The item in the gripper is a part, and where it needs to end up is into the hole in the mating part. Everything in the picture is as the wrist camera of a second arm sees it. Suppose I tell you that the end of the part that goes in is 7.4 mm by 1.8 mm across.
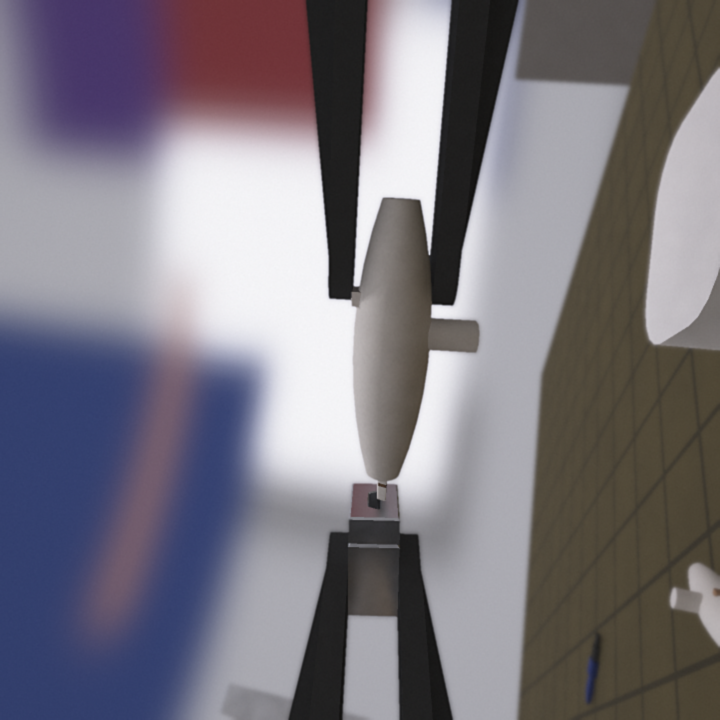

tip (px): (381, 492)
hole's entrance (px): (374, 499)
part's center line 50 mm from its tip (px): (397, 259)
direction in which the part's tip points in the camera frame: [-0.05, 0.95, 0.30]
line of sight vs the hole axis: 62°
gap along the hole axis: 2 mm
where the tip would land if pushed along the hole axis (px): (381, 499)
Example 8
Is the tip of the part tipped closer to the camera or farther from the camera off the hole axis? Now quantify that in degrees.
farther, 2°
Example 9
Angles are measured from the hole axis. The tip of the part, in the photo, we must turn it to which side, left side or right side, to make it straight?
right
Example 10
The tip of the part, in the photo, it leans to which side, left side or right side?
left
